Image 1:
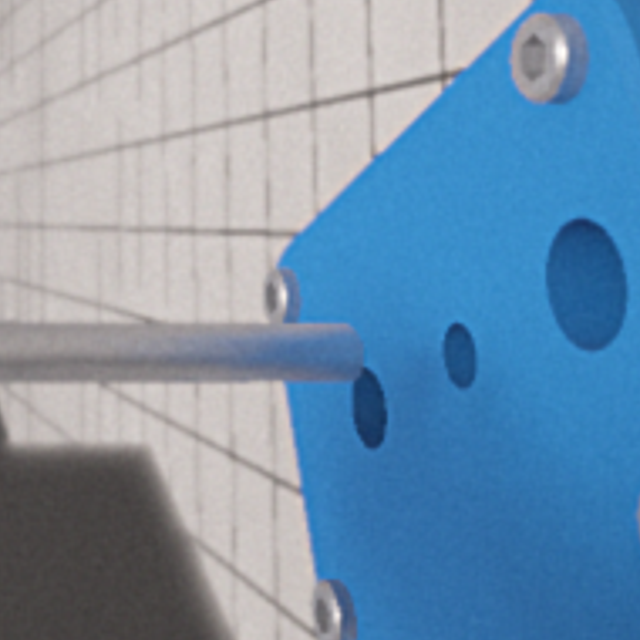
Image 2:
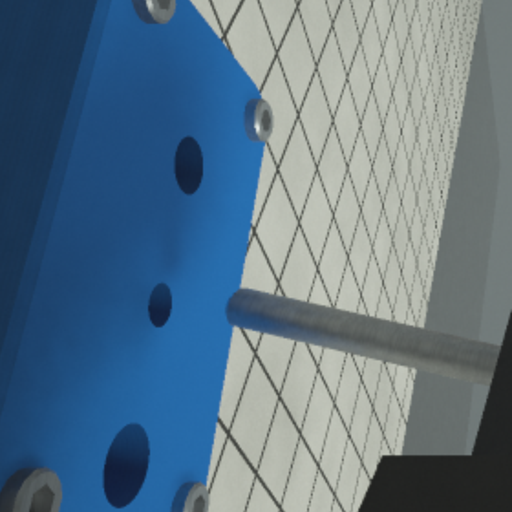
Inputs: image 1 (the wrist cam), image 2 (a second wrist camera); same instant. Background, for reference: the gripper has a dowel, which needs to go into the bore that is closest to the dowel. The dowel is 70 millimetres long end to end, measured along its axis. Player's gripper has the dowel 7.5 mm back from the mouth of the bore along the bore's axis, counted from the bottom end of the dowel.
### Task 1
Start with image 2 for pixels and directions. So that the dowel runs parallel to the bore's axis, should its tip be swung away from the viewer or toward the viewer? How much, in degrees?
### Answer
9° toward
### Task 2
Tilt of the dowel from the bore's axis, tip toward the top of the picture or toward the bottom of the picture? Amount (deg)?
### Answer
12° up
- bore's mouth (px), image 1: (459, 355)
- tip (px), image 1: (352, 352)
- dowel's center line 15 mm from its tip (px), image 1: (161, 352)
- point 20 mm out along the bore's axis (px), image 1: (174, 346)
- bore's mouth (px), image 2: (160, 305)
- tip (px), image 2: (233, 305)
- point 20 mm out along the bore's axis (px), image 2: (354, 306)
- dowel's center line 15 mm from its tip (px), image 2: (366, 336)
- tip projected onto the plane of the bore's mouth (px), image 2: (160, 305)
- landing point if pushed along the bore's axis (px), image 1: (459, 356)
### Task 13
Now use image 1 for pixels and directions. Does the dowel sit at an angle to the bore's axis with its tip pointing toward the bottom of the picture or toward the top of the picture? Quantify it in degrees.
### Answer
1° up
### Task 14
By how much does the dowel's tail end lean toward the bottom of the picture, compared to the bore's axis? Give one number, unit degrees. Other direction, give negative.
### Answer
1
